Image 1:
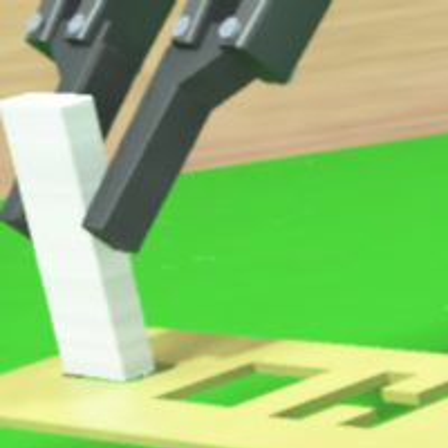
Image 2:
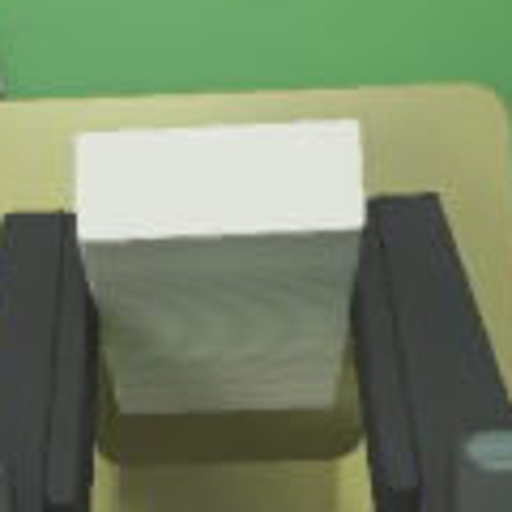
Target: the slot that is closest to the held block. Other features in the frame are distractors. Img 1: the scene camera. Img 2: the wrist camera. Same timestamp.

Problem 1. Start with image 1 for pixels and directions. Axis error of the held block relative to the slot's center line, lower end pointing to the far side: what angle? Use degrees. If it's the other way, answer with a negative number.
2
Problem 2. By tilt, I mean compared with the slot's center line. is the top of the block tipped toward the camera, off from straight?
yes
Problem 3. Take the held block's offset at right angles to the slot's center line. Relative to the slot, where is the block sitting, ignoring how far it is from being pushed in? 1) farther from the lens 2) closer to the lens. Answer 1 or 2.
2
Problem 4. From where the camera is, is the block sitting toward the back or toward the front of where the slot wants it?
front
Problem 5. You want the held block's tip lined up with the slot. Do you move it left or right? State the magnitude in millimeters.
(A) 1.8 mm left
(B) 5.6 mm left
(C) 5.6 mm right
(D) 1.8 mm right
D
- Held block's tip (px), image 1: (110, 371)
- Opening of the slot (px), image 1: (119, 370)
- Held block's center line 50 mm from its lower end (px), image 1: (52, 128)
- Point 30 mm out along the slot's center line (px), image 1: (84, 226)
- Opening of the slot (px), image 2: (227, 393)
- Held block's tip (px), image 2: (225, 369)
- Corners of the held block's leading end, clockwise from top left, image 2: (117, 332), (332, 323), (336, 406), (119, 415)
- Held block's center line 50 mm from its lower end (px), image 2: (219, 205)
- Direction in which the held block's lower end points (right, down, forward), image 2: [0.07, 0.20, 0.98]
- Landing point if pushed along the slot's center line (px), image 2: (225, 370)
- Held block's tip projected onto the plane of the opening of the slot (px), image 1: (110, 373)
